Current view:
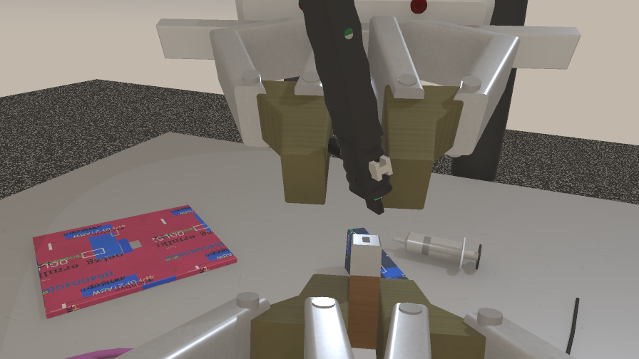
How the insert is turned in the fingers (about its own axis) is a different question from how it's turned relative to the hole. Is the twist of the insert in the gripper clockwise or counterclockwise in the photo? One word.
counterclockwise
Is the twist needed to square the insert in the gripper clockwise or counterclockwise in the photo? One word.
clockwise
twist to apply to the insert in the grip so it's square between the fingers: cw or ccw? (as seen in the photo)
cw
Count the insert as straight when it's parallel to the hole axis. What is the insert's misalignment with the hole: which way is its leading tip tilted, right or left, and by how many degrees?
Right, 14 degrees
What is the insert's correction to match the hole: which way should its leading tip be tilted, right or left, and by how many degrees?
Left, 14 degrees
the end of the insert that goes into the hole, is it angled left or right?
right
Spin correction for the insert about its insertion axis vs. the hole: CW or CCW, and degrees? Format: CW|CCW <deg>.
CW 32
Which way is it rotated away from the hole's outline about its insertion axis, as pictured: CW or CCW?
CCW
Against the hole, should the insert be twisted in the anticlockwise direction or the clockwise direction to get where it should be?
clockwise
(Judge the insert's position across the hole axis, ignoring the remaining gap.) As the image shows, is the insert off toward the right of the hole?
Yes
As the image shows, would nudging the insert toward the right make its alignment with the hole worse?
Yes
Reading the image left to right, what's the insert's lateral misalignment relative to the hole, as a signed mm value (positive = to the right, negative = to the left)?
+2 mm
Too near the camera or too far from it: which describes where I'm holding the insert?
Too near the camera.
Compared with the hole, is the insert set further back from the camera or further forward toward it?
Further forward
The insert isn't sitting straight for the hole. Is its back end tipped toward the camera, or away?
Toward
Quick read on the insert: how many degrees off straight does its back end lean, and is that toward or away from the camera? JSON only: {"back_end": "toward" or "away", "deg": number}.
{"back_end": "toward", "deg": 22}
